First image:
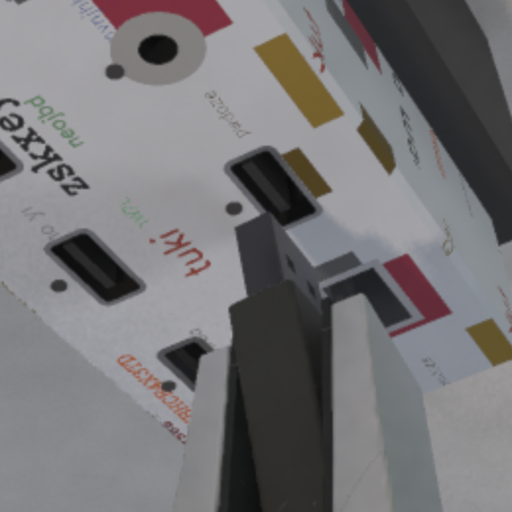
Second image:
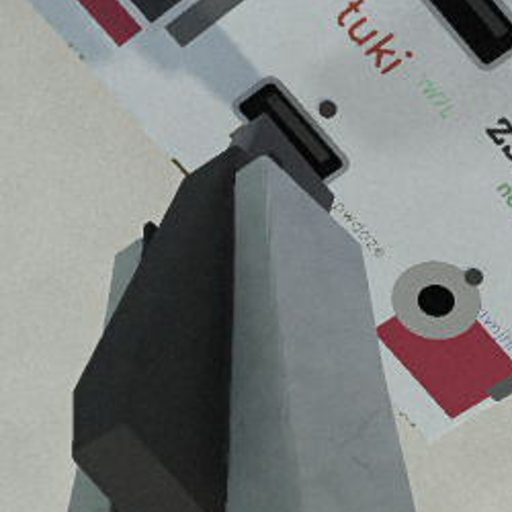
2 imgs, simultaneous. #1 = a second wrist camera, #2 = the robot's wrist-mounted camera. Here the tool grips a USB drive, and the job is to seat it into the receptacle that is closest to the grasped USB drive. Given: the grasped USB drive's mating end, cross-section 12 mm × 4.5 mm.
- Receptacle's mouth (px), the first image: (274, 189)
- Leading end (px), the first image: (275, 247)
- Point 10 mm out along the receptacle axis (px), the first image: (282, 253)
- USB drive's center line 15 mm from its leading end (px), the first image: (297, 351)
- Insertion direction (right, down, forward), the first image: [-0.11, -0.70, 0.71]
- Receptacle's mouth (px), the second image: (290, 135)
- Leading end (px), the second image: (285, 164)
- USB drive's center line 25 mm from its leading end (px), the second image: (233, 293)
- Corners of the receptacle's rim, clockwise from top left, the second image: (236, 106), (271, 80), (345, 164), (309, 189)
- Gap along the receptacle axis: 8.6 mm
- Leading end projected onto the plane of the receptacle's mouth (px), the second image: (295, 130)
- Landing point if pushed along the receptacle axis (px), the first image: (268, 192)
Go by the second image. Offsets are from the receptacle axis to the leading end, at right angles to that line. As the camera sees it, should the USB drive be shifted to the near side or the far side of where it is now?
the far side
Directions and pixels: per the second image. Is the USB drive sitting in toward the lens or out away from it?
in
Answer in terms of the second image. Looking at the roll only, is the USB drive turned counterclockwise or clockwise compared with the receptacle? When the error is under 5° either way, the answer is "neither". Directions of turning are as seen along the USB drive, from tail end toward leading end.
neither
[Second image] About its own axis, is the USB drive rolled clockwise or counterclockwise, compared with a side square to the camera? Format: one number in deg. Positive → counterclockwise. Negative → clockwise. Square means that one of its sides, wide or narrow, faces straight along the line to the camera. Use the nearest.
-32
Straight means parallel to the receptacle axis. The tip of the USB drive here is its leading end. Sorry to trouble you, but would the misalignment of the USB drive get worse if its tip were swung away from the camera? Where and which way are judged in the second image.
No
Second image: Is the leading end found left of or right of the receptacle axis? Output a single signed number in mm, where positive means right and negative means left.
0.4
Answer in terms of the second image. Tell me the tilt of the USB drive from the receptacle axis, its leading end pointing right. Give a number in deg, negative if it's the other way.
2
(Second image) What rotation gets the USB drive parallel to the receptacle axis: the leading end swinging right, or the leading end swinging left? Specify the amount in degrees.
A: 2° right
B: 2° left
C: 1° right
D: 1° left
B
